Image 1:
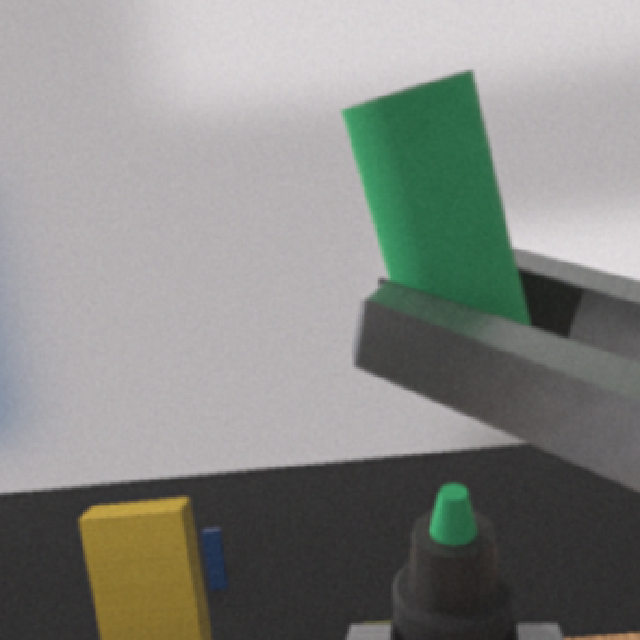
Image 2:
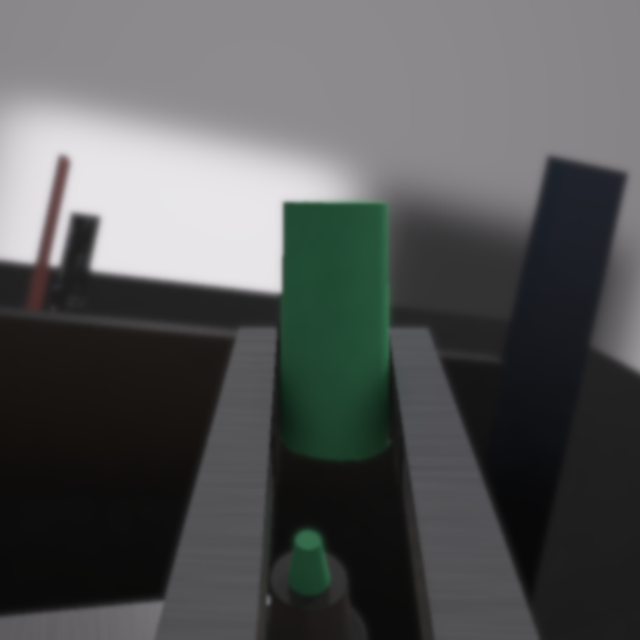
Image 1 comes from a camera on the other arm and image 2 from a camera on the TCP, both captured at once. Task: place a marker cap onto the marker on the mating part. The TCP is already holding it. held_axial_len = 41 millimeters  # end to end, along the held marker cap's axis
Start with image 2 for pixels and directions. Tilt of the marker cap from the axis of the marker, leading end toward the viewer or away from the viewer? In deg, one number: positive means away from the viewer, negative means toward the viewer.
-15.3
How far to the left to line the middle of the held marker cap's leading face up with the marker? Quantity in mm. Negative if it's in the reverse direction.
4.8
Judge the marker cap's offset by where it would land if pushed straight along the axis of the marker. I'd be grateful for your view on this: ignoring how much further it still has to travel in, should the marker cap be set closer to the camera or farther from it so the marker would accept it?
farther
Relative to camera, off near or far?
Near
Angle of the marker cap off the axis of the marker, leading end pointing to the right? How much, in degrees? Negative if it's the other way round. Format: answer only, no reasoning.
-0.9
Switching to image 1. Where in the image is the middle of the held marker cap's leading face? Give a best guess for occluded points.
(475, 364)
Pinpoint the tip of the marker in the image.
(453, 492)
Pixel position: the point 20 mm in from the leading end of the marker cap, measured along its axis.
(443, 239)
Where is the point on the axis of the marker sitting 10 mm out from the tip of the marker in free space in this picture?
(453, 439)
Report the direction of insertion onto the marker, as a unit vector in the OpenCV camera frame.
[0.04, 0.89, 0.46]
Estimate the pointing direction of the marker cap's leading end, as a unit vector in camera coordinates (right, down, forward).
[0.27, 0.90, 0.33]
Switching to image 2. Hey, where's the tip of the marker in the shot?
(308, 539)
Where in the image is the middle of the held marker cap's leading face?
(334, 440)
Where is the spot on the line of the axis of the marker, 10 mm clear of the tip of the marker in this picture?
(307, 490)
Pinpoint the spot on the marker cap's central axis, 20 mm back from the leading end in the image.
(334, 322)
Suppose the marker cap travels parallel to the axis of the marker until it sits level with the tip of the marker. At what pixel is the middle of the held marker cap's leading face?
(335, 548)
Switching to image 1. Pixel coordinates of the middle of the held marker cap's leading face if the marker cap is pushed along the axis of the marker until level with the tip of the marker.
(473, 479)
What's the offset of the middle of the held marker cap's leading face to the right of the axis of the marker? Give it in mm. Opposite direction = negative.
3.2
